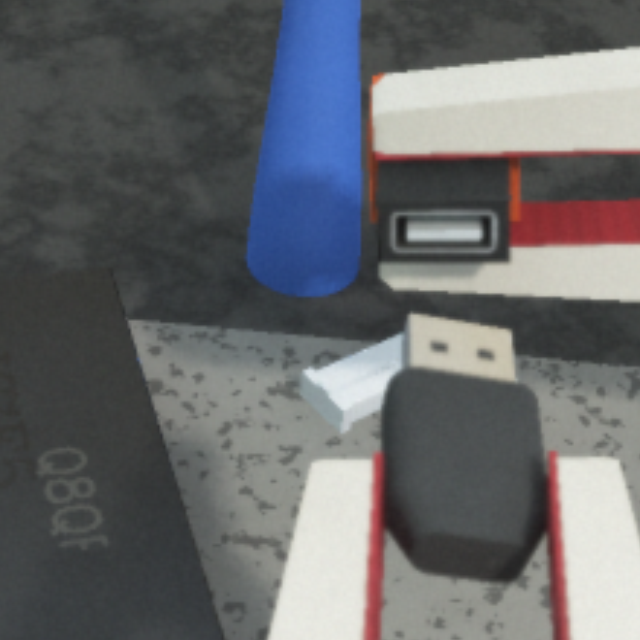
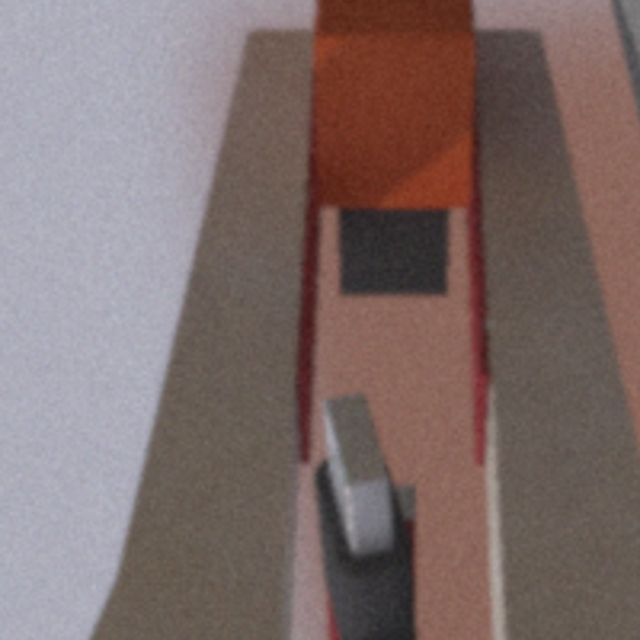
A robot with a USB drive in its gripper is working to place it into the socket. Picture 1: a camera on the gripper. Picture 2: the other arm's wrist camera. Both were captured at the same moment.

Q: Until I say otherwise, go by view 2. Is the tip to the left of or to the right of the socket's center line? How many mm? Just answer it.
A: 3.9 mm left

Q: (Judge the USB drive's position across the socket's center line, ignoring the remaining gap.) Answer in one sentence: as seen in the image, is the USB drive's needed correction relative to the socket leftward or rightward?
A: Its needed correction is rightward.

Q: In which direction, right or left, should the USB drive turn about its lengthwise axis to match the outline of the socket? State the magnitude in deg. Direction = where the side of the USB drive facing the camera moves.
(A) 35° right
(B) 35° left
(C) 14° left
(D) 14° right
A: C

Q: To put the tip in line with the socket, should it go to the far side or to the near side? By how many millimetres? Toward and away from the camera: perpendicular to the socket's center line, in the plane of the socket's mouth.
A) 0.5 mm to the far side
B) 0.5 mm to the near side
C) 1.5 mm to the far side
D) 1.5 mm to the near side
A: C

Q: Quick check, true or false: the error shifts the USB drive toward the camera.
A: True

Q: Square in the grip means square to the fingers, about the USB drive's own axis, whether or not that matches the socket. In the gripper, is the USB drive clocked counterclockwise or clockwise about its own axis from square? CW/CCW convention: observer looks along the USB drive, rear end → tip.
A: Clockwise

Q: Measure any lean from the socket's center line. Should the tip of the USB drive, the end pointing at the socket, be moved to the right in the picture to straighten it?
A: Yes

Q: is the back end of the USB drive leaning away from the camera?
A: no

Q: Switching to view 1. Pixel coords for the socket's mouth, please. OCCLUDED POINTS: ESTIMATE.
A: (443, 232)

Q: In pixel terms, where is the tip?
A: (456, 336)

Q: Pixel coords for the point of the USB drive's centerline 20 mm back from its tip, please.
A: (462, 449)

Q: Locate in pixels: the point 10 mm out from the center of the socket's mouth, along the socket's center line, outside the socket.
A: (443, 273)

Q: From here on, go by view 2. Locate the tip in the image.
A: (355, 437)

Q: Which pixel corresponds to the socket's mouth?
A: (393, 229)

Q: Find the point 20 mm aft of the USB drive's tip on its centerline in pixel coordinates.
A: (365, 553)

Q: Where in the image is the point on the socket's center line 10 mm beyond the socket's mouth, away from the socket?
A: (393, 300)

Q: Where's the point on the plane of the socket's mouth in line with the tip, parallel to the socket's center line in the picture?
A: (351, 241)

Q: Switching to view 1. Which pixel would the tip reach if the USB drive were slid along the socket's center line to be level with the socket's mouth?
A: (455, 205)
